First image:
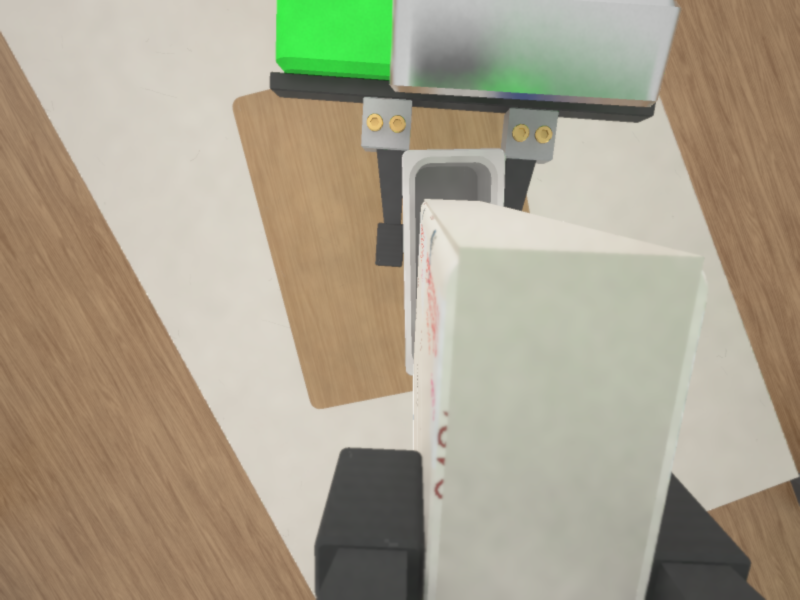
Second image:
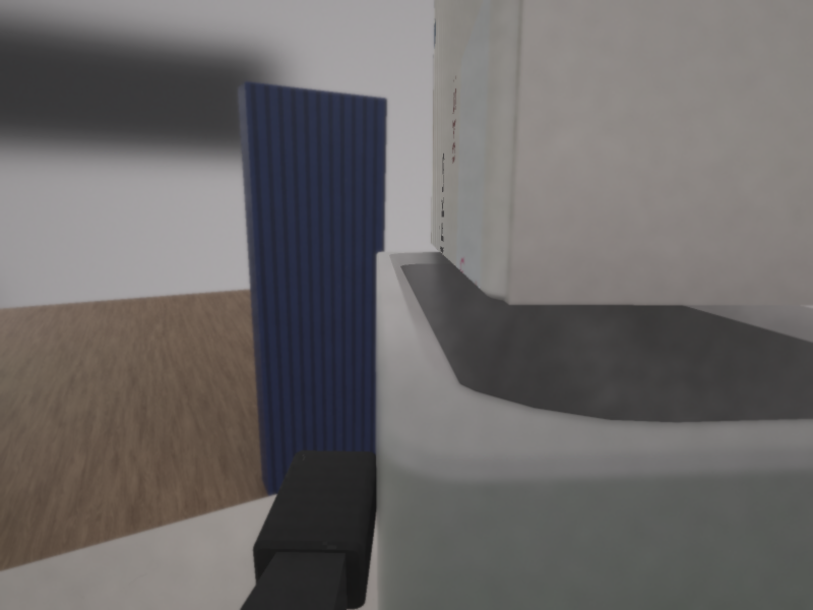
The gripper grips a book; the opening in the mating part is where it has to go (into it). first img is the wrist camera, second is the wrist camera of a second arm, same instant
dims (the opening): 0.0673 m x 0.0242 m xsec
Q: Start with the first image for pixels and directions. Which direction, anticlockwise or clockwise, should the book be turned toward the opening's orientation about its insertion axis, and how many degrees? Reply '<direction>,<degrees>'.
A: anticlockwise,3
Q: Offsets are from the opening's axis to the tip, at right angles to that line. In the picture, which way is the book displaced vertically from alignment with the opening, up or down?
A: Down
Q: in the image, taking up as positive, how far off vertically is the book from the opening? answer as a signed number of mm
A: -9.1 mm
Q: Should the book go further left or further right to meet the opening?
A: right
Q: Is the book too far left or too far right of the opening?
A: left
